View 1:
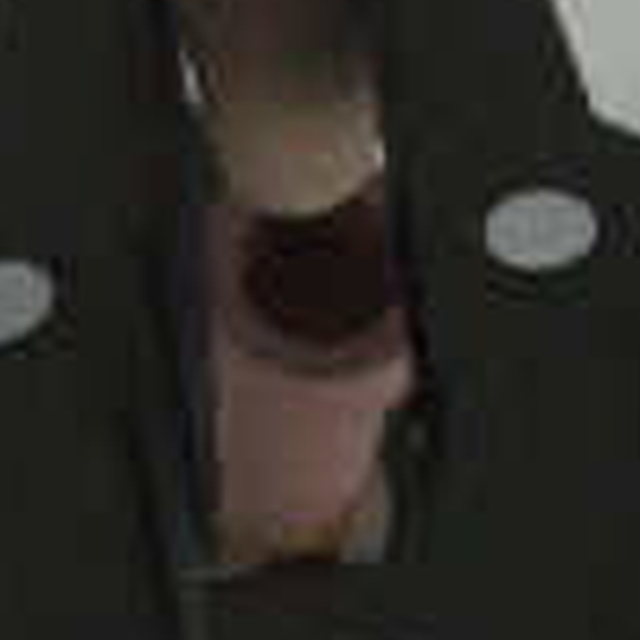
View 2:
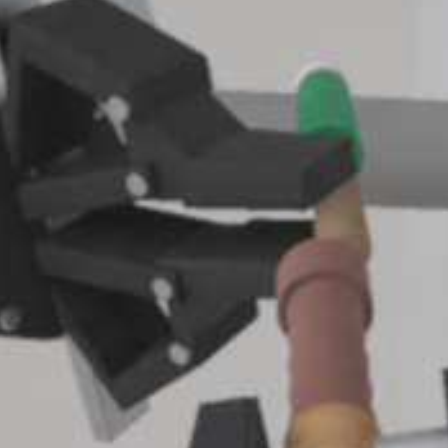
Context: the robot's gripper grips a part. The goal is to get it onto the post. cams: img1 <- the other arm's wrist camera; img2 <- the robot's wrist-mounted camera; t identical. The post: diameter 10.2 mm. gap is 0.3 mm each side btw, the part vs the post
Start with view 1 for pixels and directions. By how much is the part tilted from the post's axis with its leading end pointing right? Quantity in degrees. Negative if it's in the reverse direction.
7.0

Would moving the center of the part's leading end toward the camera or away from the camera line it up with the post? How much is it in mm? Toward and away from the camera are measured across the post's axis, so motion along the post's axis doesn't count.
away, 4.2 mm

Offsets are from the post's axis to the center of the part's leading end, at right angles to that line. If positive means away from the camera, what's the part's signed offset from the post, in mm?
-4.2 mm
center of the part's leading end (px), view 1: x=322, y=264
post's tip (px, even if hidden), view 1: x=298, y=144
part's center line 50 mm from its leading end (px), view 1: x=291, y=471
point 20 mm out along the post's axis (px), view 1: x=320, y=245
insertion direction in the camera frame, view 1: [-0.05, -0.43, -0.90]
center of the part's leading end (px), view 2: x=323, y=278
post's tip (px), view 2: x=344, y=253
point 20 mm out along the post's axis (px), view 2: x=350, y=296
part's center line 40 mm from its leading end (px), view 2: x=331, y=416
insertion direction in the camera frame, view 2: [-0.10, -0.44, 0.89]
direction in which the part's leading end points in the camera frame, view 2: [-0.09, -0.55, 0.83]
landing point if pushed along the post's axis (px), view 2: x=321, y=255
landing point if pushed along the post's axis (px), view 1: x=310, y=209
